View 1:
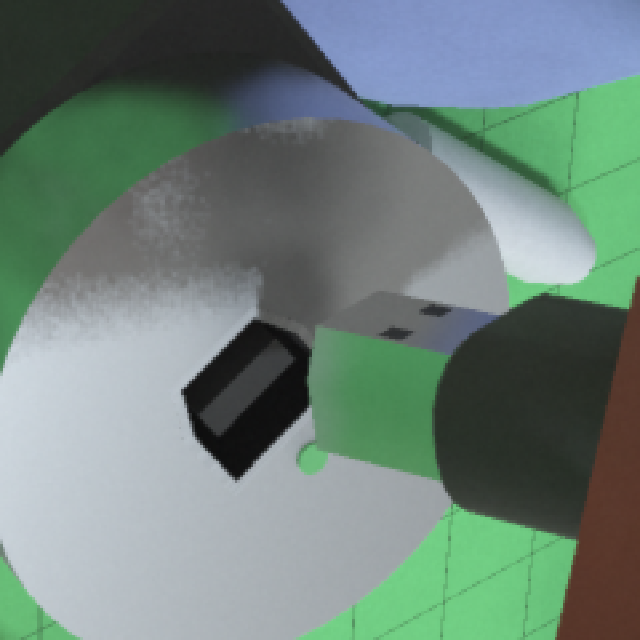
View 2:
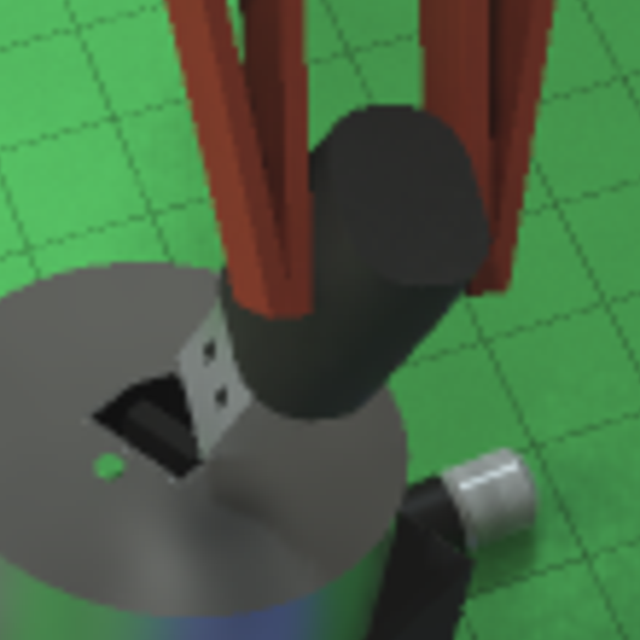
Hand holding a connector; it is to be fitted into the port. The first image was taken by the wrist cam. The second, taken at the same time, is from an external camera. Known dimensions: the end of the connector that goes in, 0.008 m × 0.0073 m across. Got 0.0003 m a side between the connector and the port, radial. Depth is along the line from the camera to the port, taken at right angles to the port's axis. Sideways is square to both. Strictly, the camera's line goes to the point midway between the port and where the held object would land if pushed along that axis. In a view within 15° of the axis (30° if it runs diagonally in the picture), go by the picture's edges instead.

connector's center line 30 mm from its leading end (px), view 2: (396, 208)
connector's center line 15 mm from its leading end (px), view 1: (545, 408)
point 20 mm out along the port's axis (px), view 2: (207, 218)
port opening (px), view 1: (252, 392)
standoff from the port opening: 5.4 mm
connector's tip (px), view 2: (236, 404)
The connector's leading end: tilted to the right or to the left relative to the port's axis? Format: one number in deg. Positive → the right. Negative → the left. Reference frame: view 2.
-14
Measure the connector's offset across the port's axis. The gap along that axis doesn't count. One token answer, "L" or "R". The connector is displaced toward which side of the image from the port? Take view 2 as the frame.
R
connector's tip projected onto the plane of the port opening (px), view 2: (225, 457)
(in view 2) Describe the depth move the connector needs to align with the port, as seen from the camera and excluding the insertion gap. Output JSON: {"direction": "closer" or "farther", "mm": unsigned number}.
{"direction": "farther", "mm": 2.5}
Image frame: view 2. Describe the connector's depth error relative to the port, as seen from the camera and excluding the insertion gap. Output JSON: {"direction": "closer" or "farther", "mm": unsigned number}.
{"direction": "closer", "mm": 2.5}
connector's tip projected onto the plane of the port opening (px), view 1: (311, 329)
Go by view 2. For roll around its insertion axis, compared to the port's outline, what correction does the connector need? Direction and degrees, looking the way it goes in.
Counterclockwise 33°
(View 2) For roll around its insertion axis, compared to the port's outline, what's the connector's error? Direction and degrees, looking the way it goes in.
Clockwise 33°
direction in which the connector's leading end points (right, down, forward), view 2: [-0.40, 0.51, 0.76]
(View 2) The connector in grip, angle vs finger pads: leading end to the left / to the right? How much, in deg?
left, 5 degrees
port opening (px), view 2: (169, 421)
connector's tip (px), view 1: (351, 364)
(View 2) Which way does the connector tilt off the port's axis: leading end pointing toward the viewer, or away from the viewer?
away
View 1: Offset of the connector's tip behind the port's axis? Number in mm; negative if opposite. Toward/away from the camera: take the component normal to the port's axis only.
0.3
